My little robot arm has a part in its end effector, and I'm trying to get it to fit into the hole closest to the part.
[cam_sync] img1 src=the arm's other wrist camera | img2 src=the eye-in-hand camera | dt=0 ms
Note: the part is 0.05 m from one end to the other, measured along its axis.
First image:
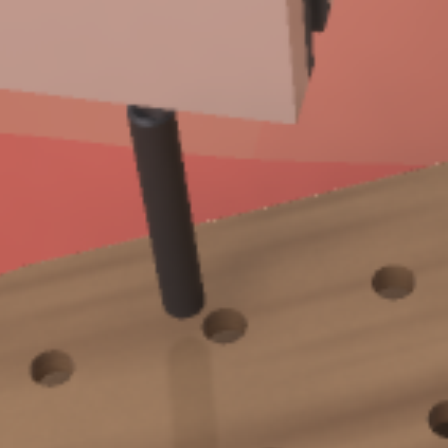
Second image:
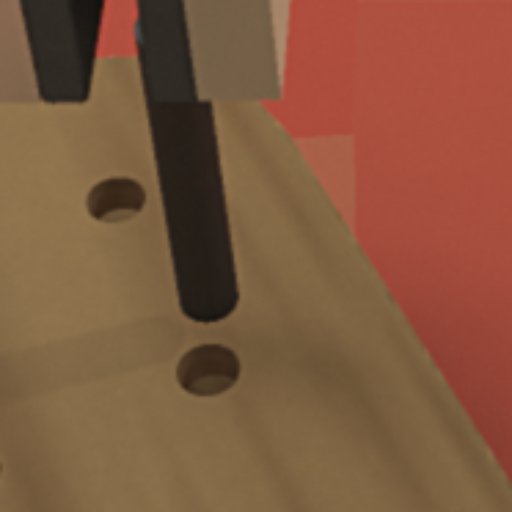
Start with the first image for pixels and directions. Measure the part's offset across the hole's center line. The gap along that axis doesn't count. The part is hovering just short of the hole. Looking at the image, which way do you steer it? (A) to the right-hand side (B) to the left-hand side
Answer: A
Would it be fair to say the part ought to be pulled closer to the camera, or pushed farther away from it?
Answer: pulled
